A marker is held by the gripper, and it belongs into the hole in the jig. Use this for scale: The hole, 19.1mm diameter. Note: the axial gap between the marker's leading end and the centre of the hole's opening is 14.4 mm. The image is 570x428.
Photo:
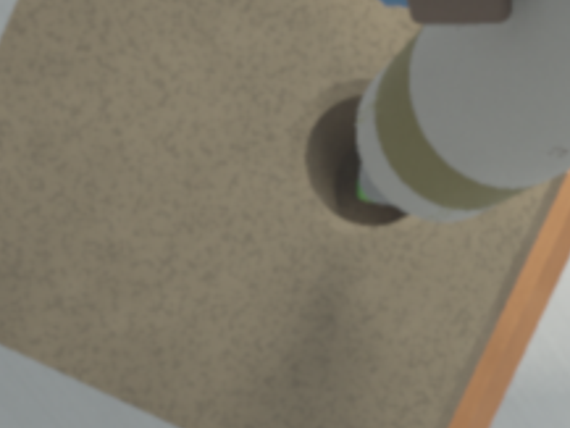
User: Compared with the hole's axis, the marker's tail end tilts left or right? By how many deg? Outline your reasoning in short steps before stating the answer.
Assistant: Leading end at (364, 193)
50 mm back along its center line: (459, 122)
If it were straight, that would be at (301, 119)
The difference has a component of 155.4 px right
At about 9.85 px/mm, that's 155.4 / 9.85 = 15.8 mm
Its tail end leans asin(15.8 / 50) = 18° that way, so its leading end points left
Answer: 18° right
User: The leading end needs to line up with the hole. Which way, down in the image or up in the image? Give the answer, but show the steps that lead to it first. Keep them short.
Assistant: Leading end at (364, 193), hole at (369, 158)
Gap along the axis ≈ 14.4 mm
Pushed straight in, it lands at (377, 207)
Its miss has a component of 49.1 px down in the image
Scale that way ≈ 6.98 px/mm
Offset = 49.1 / 6.98 = 7.0 mm
Answer: Up
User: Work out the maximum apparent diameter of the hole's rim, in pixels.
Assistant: 135
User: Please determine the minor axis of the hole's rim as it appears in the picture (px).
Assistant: 129
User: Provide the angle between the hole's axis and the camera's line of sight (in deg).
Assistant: 12
